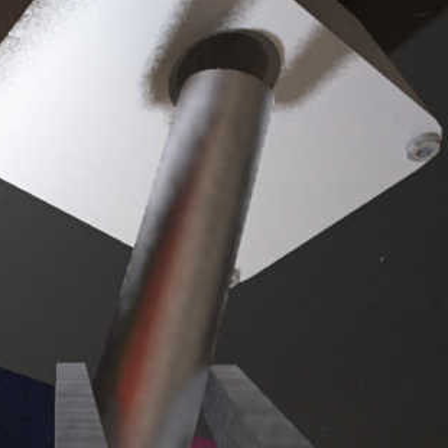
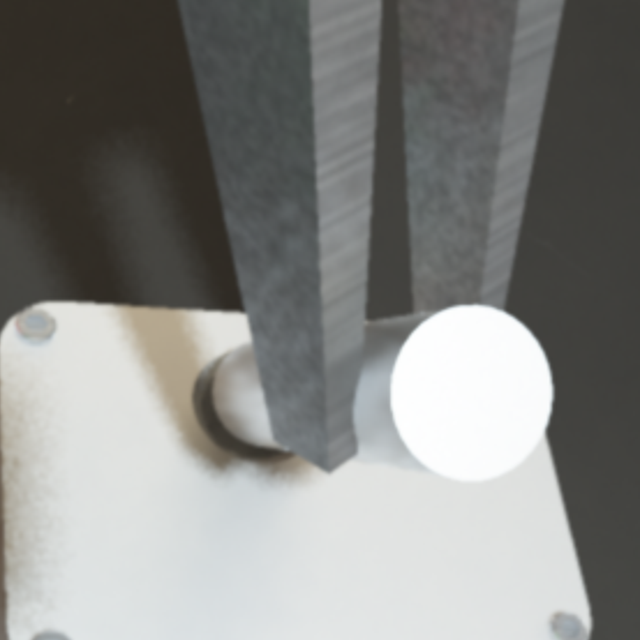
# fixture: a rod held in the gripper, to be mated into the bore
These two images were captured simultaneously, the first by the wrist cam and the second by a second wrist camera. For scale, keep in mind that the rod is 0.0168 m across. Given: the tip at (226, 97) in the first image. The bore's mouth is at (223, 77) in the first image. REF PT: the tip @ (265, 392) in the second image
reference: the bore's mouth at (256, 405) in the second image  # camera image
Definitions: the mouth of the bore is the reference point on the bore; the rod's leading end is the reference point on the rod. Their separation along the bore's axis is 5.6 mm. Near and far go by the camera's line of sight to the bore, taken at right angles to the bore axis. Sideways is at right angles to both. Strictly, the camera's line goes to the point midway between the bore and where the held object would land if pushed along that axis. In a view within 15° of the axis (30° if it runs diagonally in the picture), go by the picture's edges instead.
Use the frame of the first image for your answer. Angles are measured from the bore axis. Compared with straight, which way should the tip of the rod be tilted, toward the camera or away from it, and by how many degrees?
Away from the camera, 11°
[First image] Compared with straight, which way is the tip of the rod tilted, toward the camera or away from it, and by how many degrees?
Toward the camera, 11°
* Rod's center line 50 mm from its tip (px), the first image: (157, 350)
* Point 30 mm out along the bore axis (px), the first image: (267, 182)
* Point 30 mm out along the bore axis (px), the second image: (312, 299)
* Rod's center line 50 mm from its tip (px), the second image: (372, 392)
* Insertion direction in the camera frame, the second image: [-0.35, 0.47, 0.81]
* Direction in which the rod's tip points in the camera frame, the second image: [-0.35, -0.04, 0.94]
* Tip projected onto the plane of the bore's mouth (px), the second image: (256, 410)
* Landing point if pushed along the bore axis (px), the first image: (219, 80)
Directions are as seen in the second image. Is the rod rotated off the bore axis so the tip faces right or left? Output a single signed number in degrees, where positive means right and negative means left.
-13
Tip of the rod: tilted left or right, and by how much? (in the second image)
Left by 13°
